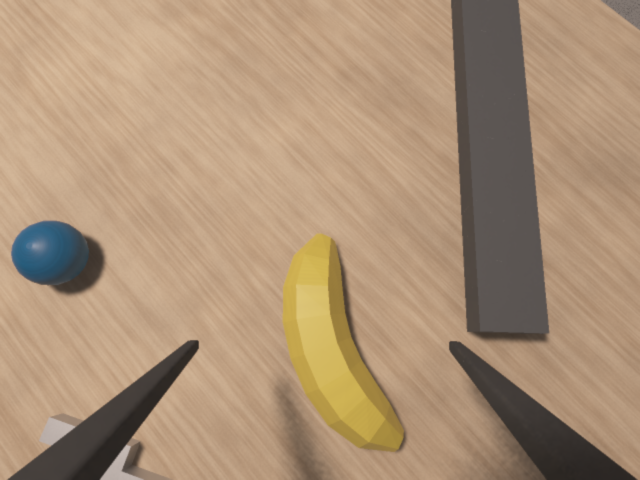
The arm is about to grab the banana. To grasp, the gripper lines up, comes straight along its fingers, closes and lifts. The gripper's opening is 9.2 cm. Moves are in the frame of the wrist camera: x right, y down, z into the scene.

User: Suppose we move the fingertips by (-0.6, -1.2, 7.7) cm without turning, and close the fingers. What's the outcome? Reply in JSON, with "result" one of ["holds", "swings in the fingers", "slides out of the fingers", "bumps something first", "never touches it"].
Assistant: {"result": "holds"}

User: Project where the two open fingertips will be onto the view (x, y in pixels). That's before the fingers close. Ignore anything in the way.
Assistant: (228, 288) and (394, 288)

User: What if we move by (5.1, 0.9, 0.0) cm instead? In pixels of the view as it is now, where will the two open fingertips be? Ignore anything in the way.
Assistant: (338, 369) and (588, 371)

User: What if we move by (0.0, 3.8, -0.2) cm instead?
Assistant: (197, 448) and (450, 450)

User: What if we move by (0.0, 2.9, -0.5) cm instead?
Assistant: (194, 429) and (453, 431)

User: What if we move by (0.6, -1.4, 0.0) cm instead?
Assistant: (214, 306) and (464, 307)
